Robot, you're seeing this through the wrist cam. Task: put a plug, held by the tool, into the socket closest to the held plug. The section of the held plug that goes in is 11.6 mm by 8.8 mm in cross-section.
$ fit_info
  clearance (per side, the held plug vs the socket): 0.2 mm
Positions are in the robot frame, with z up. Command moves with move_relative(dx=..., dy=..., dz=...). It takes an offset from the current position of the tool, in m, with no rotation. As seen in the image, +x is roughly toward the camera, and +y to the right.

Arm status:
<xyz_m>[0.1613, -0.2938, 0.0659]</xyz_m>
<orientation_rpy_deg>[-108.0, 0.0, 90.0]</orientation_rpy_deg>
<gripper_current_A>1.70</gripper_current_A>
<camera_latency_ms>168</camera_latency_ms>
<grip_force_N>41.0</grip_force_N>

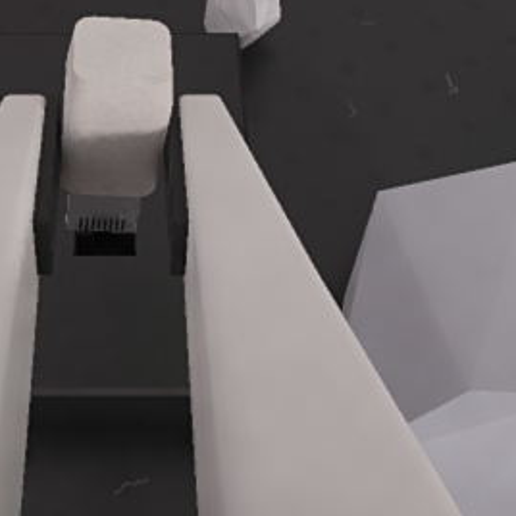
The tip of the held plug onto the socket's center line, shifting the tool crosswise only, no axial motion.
move_relative(dx=-0.0055, dy=0.0003, dz=0.0000)

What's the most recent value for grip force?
41.0 N
